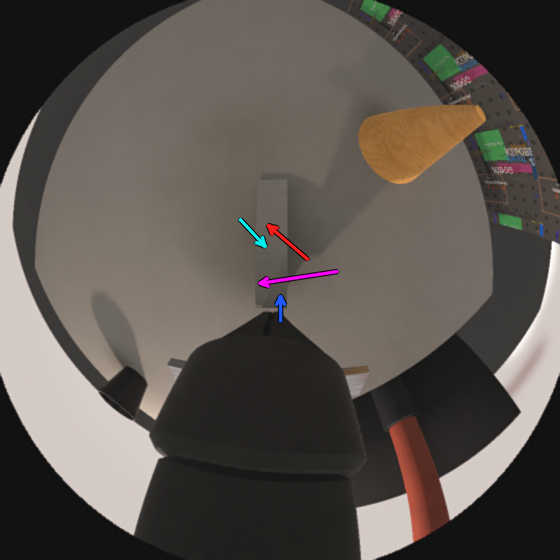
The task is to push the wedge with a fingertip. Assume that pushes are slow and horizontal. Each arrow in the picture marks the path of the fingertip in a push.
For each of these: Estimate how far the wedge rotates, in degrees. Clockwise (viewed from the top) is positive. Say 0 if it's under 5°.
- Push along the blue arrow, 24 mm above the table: 0
